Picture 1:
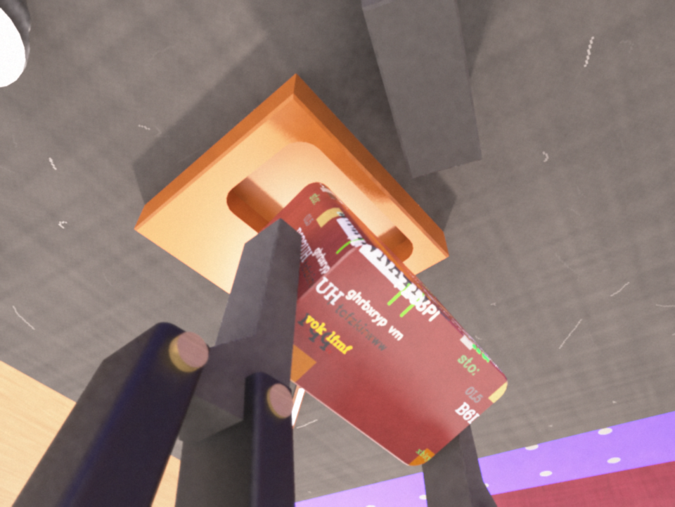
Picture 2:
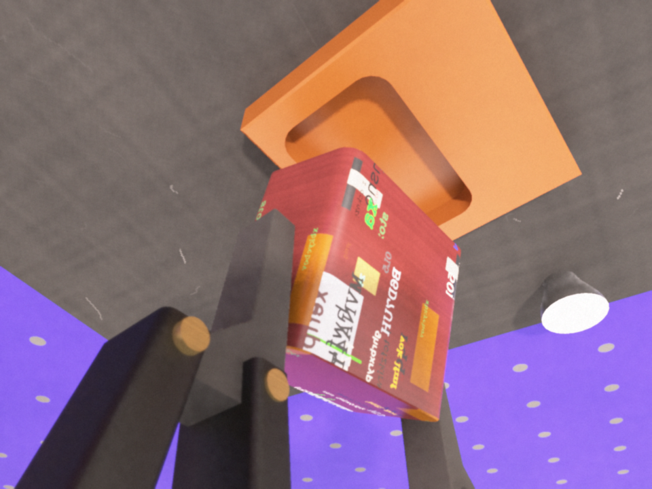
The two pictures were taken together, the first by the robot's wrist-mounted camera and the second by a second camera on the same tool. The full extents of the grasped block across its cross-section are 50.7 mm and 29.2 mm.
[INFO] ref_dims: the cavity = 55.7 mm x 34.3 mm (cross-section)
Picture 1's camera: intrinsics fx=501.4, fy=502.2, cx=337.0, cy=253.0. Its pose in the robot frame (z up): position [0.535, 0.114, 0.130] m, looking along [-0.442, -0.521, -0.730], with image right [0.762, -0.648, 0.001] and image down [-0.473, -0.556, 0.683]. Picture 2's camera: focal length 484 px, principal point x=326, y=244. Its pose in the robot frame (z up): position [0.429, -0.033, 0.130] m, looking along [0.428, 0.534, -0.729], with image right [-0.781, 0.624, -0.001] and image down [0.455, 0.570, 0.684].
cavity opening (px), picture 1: x=323, y=227
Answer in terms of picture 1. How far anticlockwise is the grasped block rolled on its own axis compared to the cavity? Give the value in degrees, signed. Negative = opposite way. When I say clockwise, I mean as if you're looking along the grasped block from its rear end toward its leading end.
0
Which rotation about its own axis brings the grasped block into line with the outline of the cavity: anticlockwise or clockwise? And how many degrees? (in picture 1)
0 degrees
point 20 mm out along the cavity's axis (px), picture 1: x=322, y=273
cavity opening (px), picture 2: x=382, y=174
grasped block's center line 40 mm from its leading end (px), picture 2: x=335, y=364
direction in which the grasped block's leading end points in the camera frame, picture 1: [-0.23, -0.37, 0.90]
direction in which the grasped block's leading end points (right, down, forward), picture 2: [0.24, -0.87, 0.44]
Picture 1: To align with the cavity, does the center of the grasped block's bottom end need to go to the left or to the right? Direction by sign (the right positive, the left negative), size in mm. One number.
-5
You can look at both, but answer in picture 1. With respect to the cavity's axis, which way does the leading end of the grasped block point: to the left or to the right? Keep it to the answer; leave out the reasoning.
left
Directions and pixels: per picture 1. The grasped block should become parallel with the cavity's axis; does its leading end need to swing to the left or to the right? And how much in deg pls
right, 13 degrees
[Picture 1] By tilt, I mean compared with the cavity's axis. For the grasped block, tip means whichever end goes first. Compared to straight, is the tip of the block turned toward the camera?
No
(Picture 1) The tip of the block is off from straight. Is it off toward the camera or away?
away
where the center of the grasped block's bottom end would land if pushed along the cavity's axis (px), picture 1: x=340, y=228
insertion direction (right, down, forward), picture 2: [0.00, -0.68, 0.73]
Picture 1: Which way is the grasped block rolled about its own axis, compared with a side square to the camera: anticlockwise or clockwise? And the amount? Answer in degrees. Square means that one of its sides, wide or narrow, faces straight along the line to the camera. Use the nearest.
anticlockwise, 16 degrees
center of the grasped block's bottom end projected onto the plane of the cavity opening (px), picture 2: x=365, y=172
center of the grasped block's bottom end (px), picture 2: x=370, y=215
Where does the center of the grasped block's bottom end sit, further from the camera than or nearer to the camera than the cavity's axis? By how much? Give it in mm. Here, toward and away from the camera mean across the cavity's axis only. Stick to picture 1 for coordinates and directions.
further, 1 mm
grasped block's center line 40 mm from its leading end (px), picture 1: x=385, y=354
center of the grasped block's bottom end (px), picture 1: x=340, y=274
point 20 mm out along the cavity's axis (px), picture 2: x=389, y=218
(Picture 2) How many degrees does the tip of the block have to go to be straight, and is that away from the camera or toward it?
18°, away from the camera
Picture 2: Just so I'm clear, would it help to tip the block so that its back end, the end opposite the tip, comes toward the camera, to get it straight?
Yes
